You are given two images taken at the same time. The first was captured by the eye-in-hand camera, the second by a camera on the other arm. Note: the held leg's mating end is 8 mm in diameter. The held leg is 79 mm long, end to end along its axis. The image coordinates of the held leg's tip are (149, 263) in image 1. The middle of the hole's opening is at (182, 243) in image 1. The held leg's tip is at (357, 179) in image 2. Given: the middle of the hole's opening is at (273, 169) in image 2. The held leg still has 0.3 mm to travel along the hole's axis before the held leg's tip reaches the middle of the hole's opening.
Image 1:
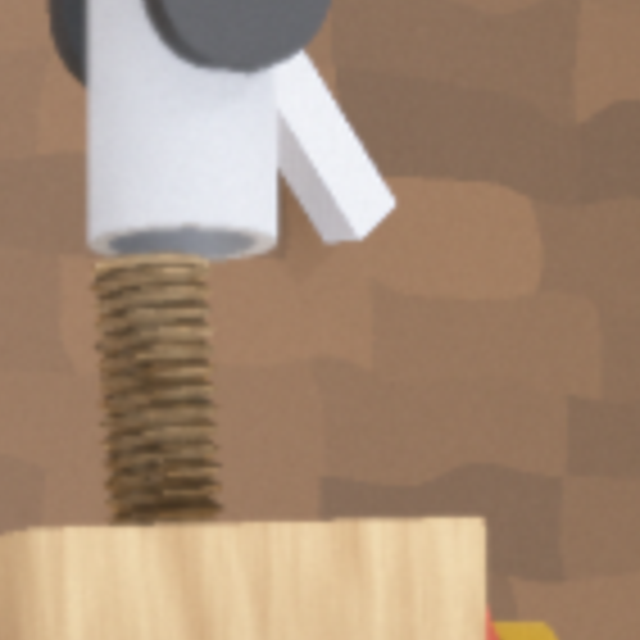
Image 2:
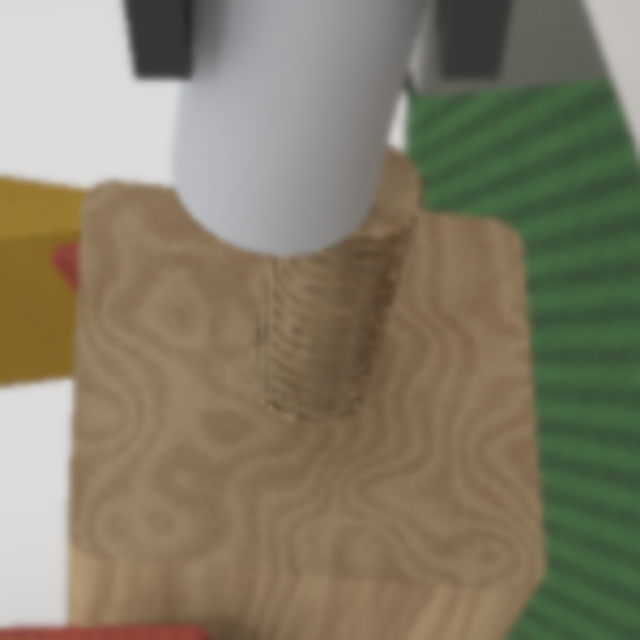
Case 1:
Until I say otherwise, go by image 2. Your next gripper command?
Tilt the held leg's tail end 3° away from the camera, pivoting on its tip. Shift the held leg 5 mm left and 1 mm toward the camera. Then guide it straight in.
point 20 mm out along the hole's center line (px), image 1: (184, 561)
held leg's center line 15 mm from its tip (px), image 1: (163, 493)
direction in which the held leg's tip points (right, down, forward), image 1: [-0.05, -1.00, 0.08]
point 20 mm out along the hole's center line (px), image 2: (234, 374)
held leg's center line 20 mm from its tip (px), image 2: (303, 394)
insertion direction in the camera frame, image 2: [0.14, -0.38, -0.91]
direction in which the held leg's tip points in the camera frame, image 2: [0.15, -0.43, -0.89]
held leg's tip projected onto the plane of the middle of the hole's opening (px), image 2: (358, 175)
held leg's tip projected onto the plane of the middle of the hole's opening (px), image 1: (149, 258)
